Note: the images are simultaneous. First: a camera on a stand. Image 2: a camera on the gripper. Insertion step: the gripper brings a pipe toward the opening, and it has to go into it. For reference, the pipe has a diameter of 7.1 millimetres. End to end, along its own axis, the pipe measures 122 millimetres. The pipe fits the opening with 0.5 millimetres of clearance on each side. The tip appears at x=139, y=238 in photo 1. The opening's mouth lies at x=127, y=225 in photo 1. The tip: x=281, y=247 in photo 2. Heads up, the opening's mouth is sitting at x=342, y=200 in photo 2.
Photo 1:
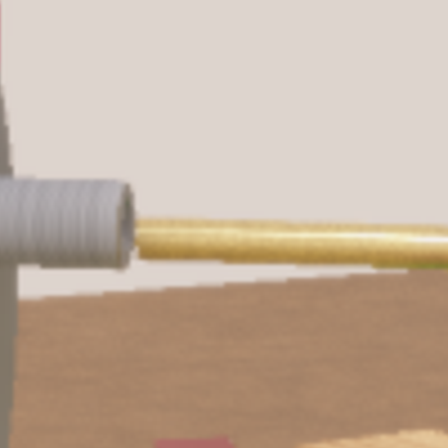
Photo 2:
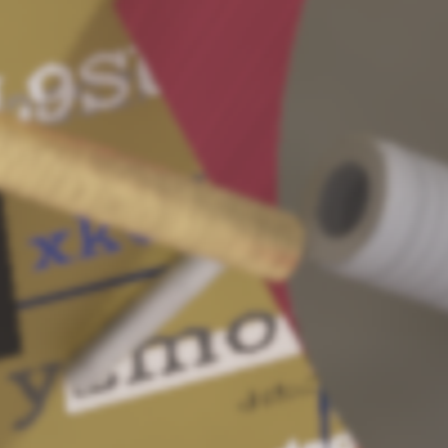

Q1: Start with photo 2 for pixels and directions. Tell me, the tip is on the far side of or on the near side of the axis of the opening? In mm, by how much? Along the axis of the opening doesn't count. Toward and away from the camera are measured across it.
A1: far side, 7.1 mm

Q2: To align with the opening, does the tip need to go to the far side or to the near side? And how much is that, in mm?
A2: near side, 7.1 mm

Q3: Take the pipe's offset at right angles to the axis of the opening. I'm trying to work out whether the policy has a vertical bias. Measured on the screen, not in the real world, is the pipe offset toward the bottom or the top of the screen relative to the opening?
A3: Bottom

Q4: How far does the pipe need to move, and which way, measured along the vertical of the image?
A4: 6.6 mm toward the top

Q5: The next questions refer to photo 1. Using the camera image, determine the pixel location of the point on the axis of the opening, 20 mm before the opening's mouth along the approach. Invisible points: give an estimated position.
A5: x=251, y=229

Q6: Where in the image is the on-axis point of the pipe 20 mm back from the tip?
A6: x=262, y=242

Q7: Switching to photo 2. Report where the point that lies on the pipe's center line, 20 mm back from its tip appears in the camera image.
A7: x=125, y=193

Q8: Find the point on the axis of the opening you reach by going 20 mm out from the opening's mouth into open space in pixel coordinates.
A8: x=185, y=142

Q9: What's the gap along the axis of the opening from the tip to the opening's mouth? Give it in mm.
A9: 0.2 mm

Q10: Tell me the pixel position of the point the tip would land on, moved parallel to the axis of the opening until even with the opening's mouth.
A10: x=282, y=247

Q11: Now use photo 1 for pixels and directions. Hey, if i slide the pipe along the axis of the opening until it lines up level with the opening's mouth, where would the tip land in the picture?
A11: x=138, y=238

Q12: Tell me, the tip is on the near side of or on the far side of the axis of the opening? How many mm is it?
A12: far side, 9.5 mm

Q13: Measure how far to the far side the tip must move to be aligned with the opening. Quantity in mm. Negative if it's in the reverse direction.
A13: -9.5

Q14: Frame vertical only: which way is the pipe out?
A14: Toward the bottom

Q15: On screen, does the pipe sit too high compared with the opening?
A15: No
